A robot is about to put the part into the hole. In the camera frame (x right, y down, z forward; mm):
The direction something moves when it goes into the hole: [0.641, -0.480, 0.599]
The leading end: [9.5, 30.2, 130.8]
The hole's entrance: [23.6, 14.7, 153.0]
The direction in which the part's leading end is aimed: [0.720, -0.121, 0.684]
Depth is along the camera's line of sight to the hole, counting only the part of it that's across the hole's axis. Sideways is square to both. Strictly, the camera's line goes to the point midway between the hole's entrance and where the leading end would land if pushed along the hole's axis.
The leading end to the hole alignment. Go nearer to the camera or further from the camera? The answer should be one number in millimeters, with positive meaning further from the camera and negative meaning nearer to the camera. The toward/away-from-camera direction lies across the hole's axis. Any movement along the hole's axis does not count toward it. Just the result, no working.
4

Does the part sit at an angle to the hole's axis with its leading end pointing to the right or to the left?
Right

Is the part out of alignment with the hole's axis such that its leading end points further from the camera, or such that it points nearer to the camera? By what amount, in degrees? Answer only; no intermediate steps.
Further, 14.1 degrees

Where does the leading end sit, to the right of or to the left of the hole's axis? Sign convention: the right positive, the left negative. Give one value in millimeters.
5
